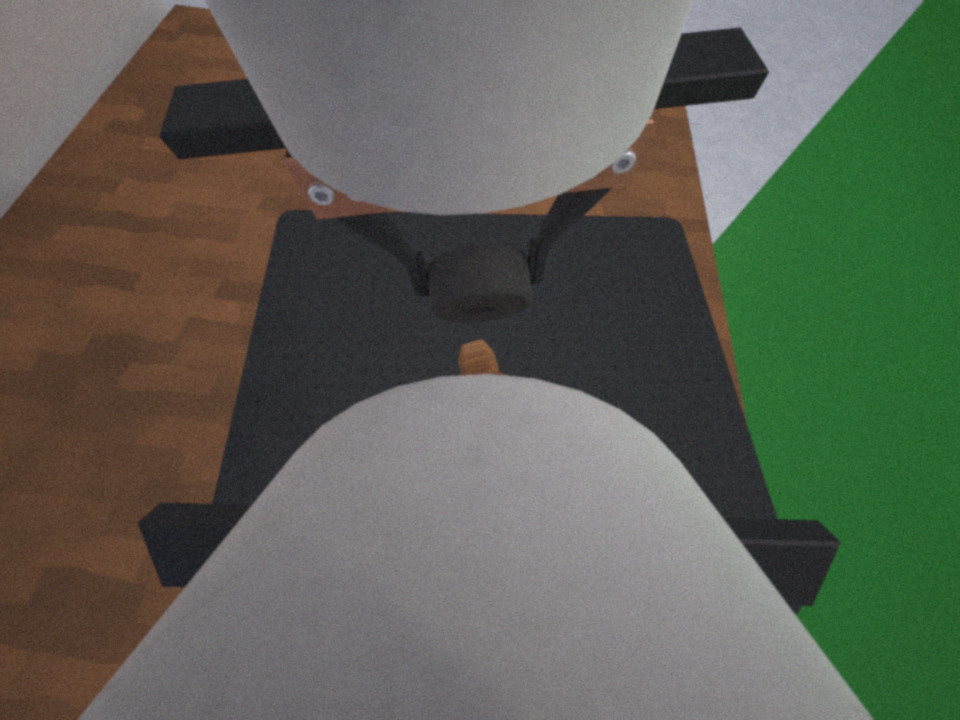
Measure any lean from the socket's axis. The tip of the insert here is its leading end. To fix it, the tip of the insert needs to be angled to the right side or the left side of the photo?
It needs to be angled to the right side.
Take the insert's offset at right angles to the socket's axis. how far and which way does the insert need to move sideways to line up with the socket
3 mm right
